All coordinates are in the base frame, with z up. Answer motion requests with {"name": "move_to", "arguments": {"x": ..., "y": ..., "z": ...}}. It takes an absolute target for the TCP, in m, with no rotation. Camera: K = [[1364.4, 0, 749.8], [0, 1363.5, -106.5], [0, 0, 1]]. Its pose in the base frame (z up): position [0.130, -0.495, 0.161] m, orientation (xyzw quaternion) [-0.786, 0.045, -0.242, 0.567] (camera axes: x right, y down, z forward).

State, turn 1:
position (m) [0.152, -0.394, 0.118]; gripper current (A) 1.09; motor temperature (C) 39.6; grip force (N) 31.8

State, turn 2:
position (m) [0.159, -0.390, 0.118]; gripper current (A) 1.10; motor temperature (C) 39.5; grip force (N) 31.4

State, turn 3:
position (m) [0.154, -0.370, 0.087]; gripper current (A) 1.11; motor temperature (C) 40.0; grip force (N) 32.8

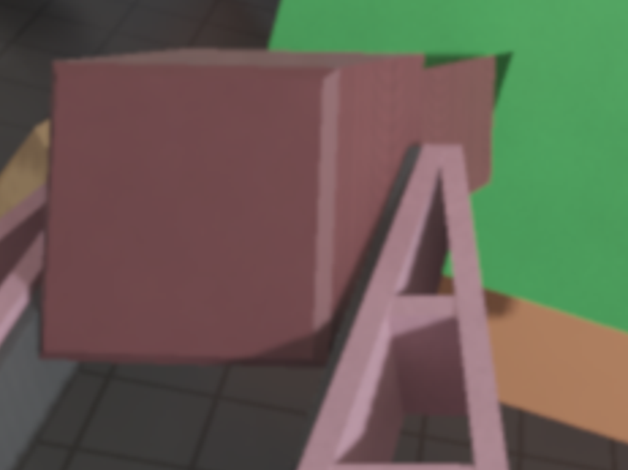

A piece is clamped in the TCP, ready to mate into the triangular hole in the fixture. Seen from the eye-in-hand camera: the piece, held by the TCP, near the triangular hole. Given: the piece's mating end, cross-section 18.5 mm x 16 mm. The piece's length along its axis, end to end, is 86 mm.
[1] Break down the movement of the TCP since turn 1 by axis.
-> [0.002, 0.024, -0.031]

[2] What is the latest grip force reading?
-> 32.8 N

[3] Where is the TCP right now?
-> [0.154, -0.370, 0.087]

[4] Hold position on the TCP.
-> {"name": "move_to", "arguments": {"x": 0.154, "y": -0.370, "z": 0.087}}

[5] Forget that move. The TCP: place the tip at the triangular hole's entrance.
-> {"name": "move_to", "arguments": {"x": 0.154, "y": -0.366, "z": 0.088}}
